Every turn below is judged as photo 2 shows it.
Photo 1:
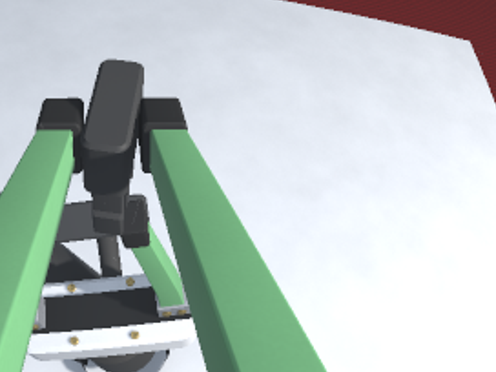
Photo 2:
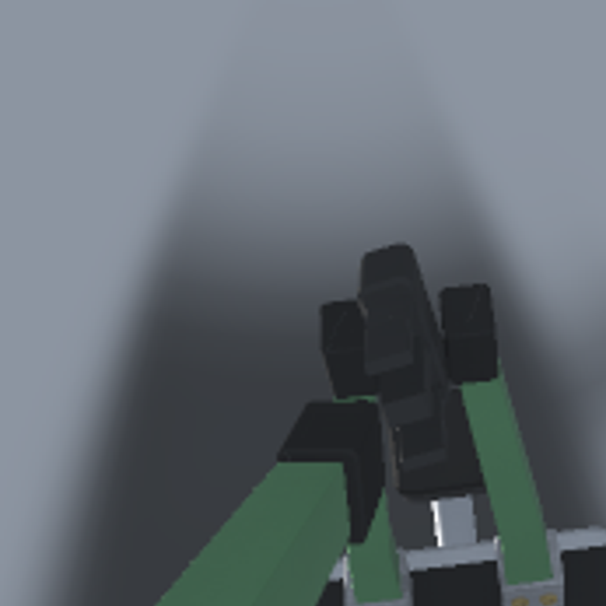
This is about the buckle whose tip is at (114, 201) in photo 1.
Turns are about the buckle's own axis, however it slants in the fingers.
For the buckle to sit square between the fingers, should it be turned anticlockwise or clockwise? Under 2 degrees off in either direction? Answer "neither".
clockwise

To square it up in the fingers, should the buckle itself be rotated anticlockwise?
no

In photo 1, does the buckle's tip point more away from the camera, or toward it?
away
